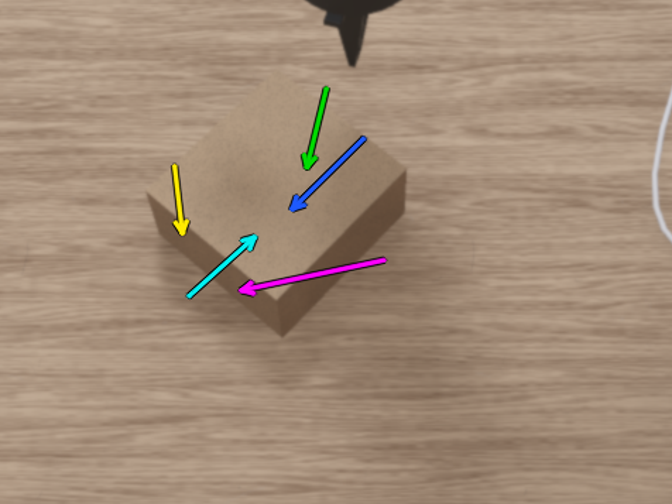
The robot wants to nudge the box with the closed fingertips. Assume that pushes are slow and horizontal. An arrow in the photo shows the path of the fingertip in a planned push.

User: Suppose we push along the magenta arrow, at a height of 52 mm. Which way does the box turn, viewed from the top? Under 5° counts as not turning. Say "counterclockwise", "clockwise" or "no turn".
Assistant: clockwise
